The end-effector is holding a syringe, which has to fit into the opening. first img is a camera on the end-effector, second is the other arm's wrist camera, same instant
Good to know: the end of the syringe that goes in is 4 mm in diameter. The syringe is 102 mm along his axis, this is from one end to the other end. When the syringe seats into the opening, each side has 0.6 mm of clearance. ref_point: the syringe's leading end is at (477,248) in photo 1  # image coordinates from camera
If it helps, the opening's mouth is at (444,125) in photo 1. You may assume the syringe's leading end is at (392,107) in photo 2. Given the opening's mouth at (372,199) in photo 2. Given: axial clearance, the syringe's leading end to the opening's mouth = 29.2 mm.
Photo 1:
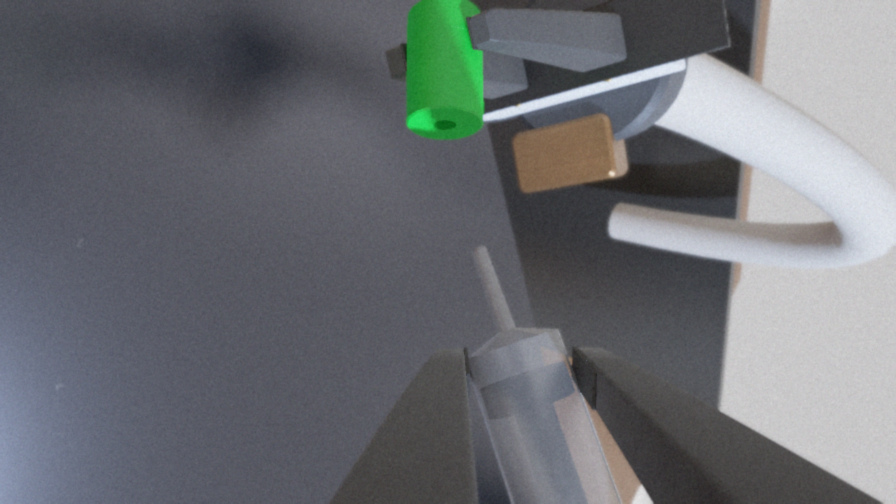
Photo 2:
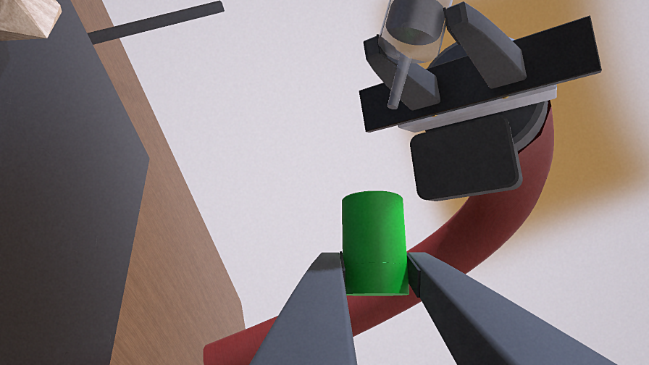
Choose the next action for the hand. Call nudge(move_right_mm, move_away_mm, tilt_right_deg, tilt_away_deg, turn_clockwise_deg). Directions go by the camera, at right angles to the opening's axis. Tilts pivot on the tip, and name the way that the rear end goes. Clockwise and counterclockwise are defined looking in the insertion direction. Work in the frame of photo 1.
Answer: nudge(-7.0, 2.5, -18, 1, 0)
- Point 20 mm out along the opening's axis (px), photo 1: (445,210)
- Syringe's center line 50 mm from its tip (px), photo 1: (561,489)
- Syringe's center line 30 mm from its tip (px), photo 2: (414,22)
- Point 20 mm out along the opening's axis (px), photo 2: (369,136)
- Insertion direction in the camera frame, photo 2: [0.00, 0.95, -0.32]
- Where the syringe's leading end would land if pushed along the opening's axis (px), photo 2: (397,197)
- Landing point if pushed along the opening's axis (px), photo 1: (475,119)
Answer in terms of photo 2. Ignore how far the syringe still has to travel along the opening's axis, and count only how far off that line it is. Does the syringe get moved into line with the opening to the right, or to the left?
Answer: left
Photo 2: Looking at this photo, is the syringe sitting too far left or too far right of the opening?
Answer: It's sitting too far right.
